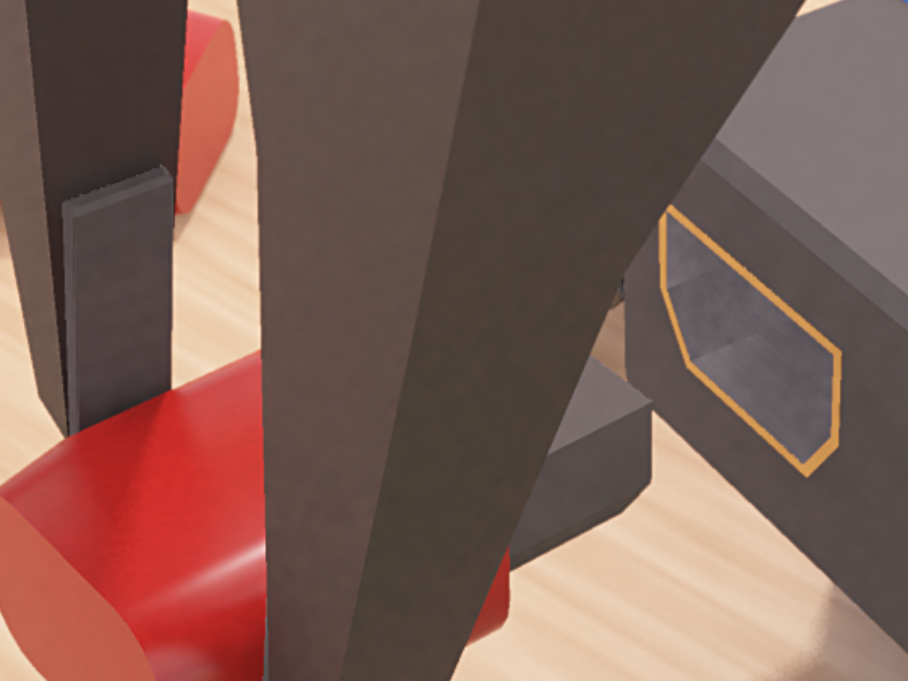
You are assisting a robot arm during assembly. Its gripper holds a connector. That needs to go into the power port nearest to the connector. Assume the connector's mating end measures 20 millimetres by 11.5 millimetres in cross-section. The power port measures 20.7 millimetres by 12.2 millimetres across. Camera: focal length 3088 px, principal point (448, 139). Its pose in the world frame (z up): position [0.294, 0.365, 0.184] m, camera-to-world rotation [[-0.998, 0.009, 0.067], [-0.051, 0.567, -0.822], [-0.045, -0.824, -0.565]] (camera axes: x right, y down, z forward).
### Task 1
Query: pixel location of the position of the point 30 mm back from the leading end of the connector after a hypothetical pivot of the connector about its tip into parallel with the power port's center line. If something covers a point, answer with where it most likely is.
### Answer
(172, 558)

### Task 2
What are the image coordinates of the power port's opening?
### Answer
(746, 346)

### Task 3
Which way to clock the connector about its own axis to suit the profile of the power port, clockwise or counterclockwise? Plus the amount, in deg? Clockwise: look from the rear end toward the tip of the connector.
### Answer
Clockwise, 0.4°

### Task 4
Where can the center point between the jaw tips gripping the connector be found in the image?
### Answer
(214, 594)

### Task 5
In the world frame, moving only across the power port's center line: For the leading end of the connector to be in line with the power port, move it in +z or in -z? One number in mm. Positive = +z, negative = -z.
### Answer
-4.4

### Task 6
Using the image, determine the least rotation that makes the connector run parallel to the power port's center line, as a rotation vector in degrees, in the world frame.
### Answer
[-1, 1, -6]

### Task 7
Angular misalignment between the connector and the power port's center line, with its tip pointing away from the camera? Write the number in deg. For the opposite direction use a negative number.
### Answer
+5.3

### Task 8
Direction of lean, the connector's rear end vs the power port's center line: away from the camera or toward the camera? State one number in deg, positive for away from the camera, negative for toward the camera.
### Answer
-5.3

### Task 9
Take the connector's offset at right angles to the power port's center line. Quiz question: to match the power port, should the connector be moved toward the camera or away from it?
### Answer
Away from it

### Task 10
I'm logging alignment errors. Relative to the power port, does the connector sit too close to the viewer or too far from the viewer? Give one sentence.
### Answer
It sits too close to the viewer.

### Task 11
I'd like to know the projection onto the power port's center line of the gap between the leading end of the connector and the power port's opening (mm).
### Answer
17.0 mm

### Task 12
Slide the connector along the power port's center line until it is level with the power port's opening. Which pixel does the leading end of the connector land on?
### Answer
(762, 311)

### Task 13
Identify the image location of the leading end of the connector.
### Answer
(561, 395)

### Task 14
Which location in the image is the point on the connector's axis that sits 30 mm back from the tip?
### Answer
(196, 577)

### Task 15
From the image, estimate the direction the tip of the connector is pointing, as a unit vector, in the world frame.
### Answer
[-0.77, -0.64, -0.02]

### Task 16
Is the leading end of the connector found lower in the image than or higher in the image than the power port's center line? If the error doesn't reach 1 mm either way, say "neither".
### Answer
Higher

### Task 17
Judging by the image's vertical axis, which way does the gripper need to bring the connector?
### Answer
Down
